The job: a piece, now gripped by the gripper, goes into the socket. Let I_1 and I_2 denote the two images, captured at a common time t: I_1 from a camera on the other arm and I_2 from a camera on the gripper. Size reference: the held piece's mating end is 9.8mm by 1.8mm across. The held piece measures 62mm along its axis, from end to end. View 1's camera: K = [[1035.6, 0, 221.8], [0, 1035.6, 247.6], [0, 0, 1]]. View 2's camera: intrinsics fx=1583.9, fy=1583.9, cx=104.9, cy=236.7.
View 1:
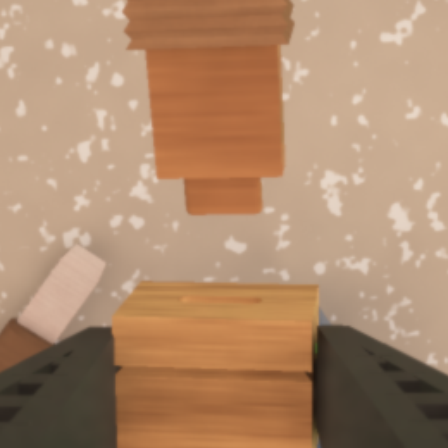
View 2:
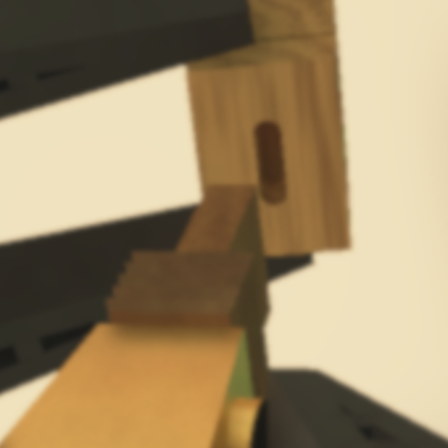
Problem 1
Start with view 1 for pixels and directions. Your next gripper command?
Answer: Tilt the piece's back end 3 degrees right and 10 degrees away from the camera, pivoting on its tip. Move the piece 1 mm left and 2 mm away from the camera. Then slide it straight in.
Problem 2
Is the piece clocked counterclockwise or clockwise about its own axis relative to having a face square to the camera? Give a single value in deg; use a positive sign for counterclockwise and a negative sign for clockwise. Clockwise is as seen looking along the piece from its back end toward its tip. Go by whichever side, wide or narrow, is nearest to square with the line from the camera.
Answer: -8
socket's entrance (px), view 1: (220, 299)
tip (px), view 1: (224, 212)
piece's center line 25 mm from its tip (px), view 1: (211, 12)
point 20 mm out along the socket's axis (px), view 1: (217, 147)
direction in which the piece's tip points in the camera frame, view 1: [0.06, 0.92, 0.39]
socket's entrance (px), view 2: (270, 163)
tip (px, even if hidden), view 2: (250, 224)
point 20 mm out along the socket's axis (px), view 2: (266, 251)
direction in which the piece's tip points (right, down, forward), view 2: [0.28, -0.49, 0.82]
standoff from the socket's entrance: 12 mm
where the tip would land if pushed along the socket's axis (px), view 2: (253, 172)
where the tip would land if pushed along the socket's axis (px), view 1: (225, 304)
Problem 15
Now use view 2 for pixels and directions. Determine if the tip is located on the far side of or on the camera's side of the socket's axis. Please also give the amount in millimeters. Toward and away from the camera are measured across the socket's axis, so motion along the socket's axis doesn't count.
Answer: far side, 1 mm
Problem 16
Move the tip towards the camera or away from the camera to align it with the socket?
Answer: towards
